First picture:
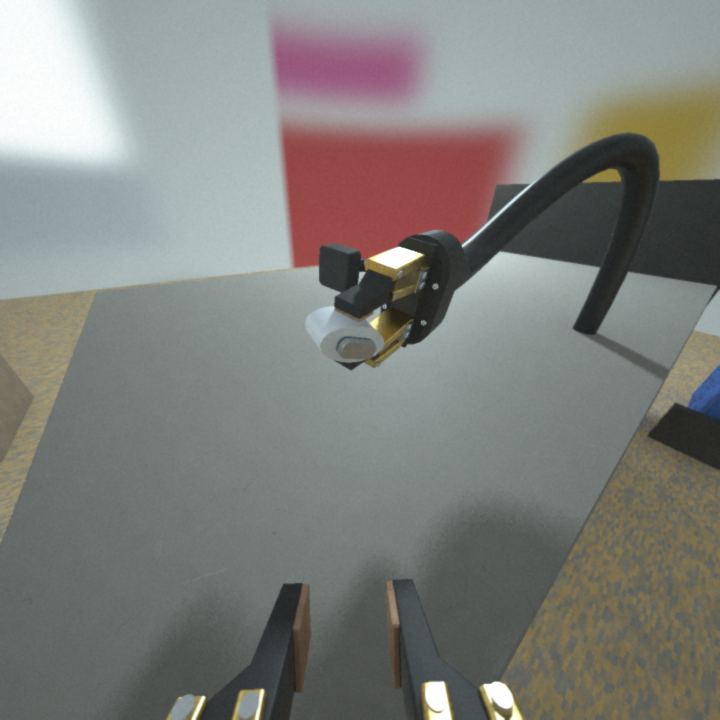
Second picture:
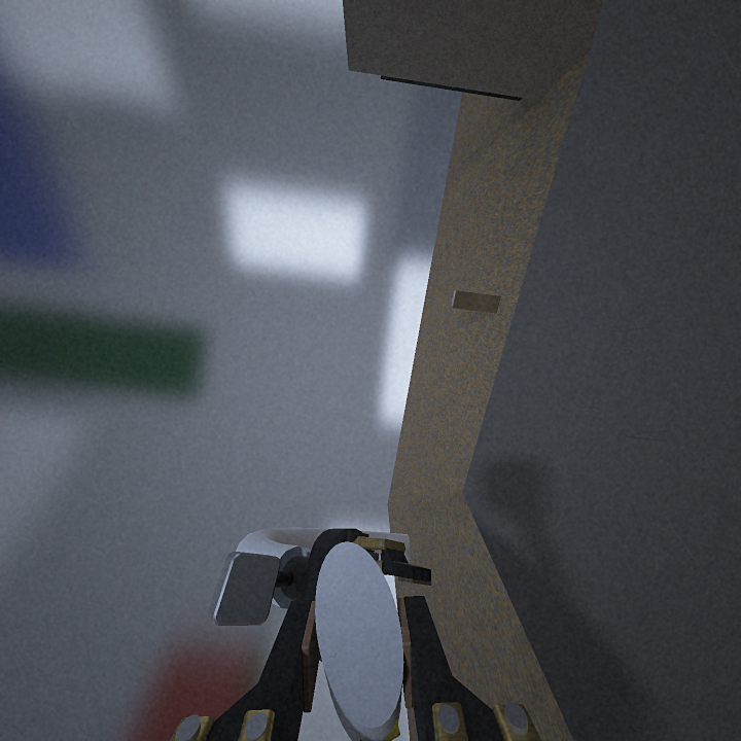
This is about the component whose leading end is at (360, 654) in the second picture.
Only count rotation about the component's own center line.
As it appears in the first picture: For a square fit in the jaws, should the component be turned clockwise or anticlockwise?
anticlockwise

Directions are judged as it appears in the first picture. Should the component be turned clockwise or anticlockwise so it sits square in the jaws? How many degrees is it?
16° anticlockwise

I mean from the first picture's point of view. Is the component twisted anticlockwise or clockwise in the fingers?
clockwise

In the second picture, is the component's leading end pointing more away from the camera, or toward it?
away

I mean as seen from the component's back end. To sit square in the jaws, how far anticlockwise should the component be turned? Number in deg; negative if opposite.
-16
